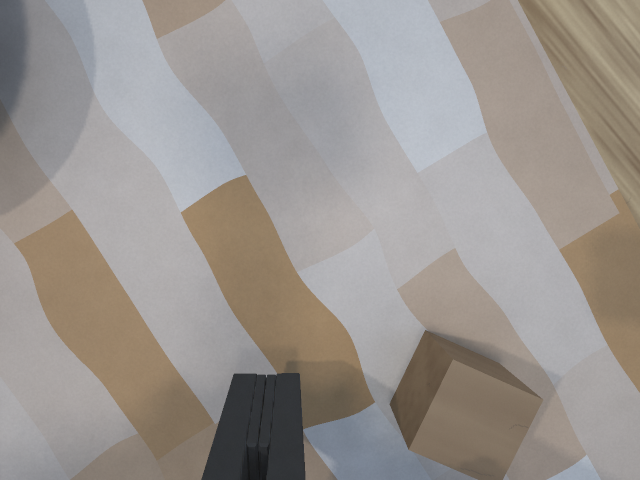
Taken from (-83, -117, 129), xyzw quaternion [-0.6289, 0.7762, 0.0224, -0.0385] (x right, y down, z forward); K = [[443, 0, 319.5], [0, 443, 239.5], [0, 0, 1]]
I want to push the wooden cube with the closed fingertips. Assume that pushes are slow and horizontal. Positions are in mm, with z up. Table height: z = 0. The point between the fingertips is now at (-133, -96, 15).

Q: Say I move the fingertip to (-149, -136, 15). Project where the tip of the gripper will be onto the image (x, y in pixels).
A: (424, 425)

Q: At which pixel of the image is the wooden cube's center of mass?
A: (458, 402)

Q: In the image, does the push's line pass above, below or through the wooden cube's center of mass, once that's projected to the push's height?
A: Below it

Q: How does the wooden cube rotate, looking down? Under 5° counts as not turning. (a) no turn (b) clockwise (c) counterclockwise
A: c
